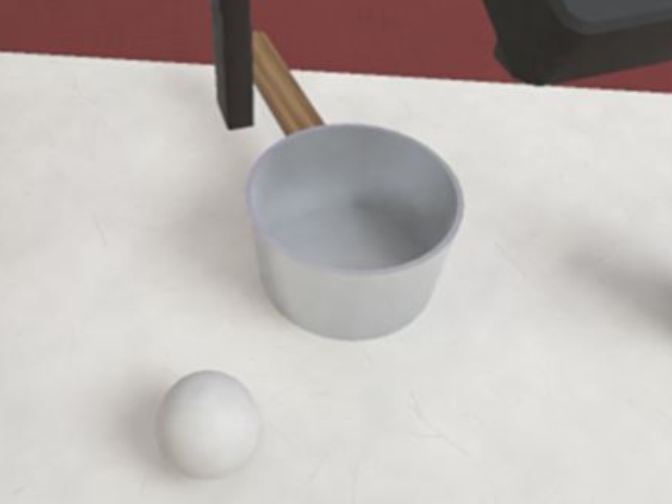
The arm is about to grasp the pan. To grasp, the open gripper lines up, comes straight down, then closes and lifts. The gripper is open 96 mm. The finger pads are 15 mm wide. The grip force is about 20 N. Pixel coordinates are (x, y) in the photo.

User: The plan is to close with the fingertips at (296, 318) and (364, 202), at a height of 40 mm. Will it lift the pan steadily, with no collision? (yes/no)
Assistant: yes
